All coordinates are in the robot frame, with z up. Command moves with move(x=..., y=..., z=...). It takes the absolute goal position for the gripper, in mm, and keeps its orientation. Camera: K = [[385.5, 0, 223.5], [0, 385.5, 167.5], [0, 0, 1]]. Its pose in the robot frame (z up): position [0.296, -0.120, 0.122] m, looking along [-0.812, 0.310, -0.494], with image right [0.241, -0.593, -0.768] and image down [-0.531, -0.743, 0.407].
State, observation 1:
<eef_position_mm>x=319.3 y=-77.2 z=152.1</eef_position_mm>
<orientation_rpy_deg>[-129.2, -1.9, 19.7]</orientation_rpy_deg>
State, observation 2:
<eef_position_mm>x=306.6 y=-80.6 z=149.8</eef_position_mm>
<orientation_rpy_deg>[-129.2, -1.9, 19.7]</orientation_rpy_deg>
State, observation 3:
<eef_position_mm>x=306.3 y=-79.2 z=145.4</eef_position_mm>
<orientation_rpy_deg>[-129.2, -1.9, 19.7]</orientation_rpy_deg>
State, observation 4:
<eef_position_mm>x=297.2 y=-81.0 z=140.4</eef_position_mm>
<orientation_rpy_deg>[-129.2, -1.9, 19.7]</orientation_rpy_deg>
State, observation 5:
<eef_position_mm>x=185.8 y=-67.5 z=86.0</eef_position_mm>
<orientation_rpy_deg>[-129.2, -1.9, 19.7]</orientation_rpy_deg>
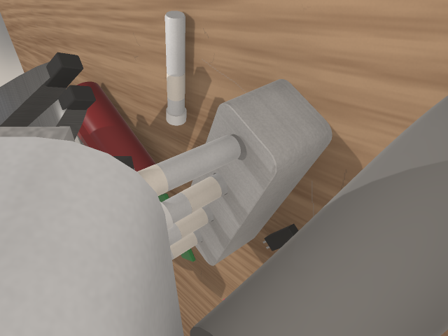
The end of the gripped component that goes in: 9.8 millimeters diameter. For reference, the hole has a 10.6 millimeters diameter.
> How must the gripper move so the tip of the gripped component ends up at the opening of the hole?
move(x=183.9, y=-67.7, z=83.4)
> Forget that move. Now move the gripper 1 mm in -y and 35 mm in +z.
move(x=185.8, y=-68.5, z=121.0)
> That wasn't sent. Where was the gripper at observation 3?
x=306.3 y=-79.2 z=145.4
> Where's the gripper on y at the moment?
-67.5 mm
